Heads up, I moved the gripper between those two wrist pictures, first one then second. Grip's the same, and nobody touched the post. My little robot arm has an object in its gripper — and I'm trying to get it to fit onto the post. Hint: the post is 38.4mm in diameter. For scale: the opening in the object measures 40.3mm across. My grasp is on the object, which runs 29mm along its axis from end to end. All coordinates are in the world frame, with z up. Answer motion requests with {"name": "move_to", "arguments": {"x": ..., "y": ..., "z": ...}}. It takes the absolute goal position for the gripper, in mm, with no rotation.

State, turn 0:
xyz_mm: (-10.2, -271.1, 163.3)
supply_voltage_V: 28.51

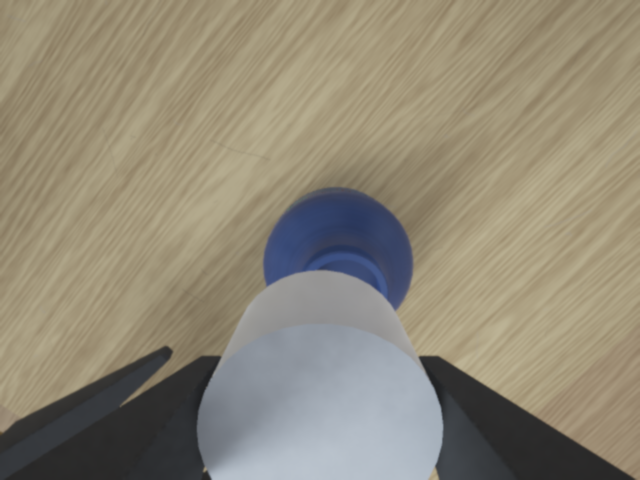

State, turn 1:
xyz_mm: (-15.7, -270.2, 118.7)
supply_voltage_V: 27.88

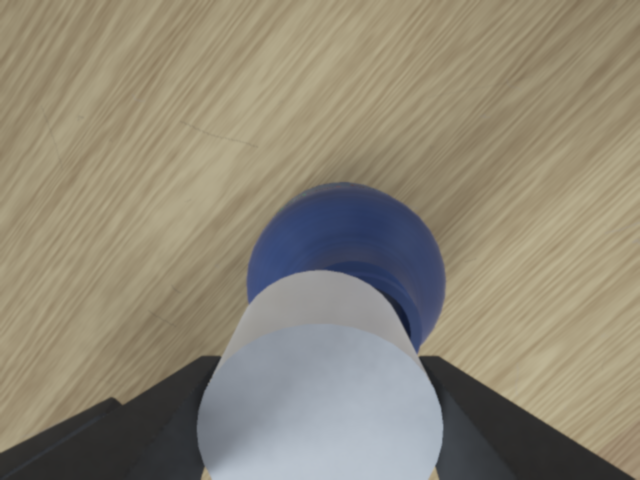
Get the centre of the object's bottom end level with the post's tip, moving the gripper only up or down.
{"name": "move_to", "arguments": {"x": -15.7, "y": -270.2, "z": 110.6}}
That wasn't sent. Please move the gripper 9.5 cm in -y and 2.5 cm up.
{"name": "move_to", "arguments": {"x": -15.7, "y": -365.2, "z": 143.7}}
